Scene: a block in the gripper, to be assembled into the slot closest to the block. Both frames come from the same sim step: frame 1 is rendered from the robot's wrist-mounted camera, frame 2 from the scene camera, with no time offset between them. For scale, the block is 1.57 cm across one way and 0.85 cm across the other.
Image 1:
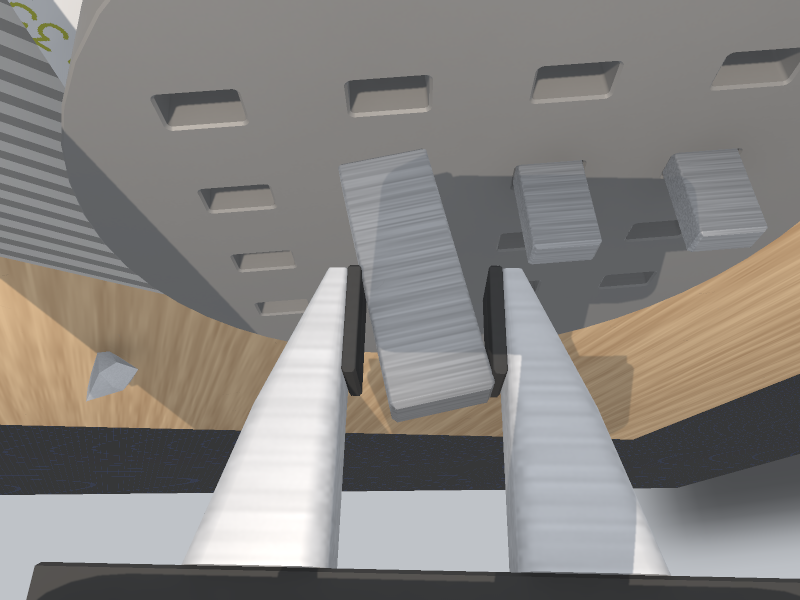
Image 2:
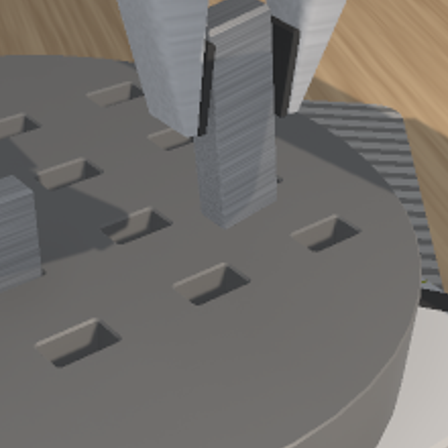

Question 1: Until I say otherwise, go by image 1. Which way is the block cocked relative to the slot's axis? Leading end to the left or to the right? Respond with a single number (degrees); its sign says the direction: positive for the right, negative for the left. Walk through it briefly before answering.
Leading end at [382, 168]
30 mm back along its center line: [420, 316]
If it were straight, that would be at [395, 319]
The difference has a component of 25.4 px to the right
At about 6.27 px/mm, that's 25.4 / 6.27 = 4.1 mm
Its tail end leans asin(4.1 / 30) = 8° that way, so its leading end points to the left
=> -8
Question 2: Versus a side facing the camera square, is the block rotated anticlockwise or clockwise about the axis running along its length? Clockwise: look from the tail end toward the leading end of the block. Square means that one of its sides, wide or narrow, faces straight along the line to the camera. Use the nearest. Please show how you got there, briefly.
Across its leading end, its midline runs from [343, 176] to [421, 160]
Square to the camera, that would run from [344, 178] to [421, 158]
So it's rolled about 6° clockwise
=> Clockwise
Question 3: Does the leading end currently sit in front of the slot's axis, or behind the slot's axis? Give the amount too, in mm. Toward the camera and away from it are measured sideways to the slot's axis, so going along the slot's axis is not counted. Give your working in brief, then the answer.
Image 1: leading end at [382, 168], slot at [389, 96]
Image 2: leading end at [239, 209], slot at [211, 283]
Let g be the gap along the axis, d the offset away from image 1's camera, and s the offset to the right in image 1
s ≈ -2.5 mm
In image 1 it looks 12.1 mm out along the axis: 0.72 g + 0.69 d + 0.01 s = 12.1
In image 2 it looks 5.6 mm across the axis (right is positive): -0.66 d - 0.75 s = 5.6
Solving: g = 22.2 mm, d = -5.6 mm
=> In front, 5.6 mm
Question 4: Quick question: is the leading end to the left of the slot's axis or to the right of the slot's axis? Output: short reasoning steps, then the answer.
Leading end at [382, 168], slot at [389, 96]
Gap along the axis ≈ 22.2 mm
Pushed straight in, it lands at [375, 76]
Its miss has a component of 12.4 px to the left
Scale that way ≈ 5.03 px/mm
Offset = 12.4 / 5.03 = 2.5 mm
=> Left
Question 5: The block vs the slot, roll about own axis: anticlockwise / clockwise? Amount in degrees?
Anticlockwise, 1°
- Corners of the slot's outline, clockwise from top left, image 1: [346, 83], [430, 76], [429, 109], [350, 115]
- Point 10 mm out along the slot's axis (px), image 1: [392, 135]
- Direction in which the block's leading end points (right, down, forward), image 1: [-0.21, -0.88, 0.43]
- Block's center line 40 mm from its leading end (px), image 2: [227, 36]
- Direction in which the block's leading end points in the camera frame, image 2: [0.03, 0.63, 0.78]
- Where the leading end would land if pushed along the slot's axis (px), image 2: [235, 290]
